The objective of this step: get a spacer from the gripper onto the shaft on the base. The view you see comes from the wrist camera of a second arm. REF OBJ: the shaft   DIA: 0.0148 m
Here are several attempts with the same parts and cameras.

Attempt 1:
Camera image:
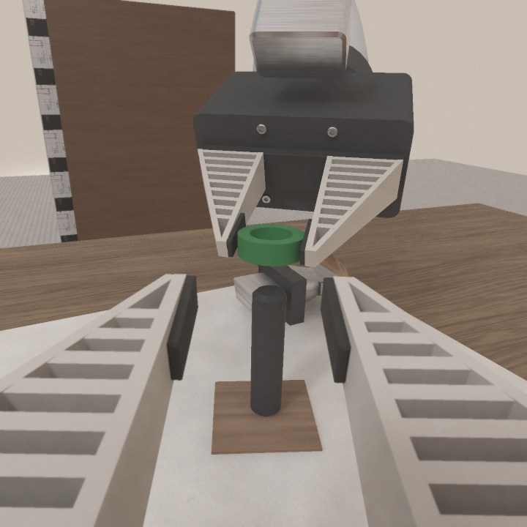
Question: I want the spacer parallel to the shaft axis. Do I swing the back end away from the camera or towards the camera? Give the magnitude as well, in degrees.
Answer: 0°

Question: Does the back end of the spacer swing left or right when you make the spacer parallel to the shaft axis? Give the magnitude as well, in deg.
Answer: 0°

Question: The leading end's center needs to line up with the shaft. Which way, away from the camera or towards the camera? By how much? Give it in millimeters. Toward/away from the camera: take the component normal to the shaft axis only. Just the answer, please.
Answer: 0.0 mm

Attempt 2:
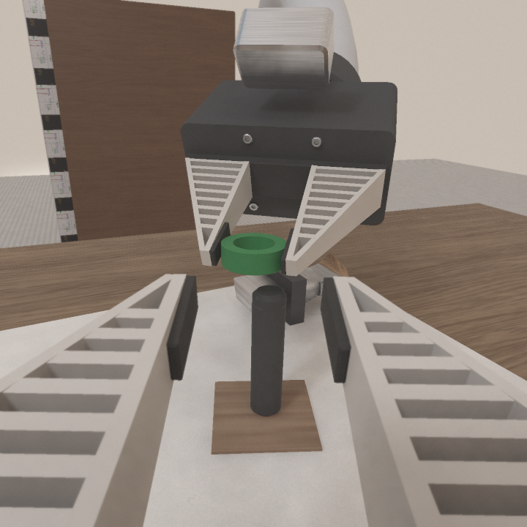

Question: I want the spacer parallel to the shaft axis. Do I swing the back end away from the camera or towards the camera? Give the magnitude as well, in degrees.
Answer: 0°

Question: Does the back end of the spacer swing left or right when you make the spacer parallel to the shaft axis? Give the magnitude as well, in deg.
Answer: 0°

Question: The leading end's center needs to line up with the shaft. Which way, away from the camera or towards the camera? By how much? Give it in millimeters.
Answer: 1.8 mm towards
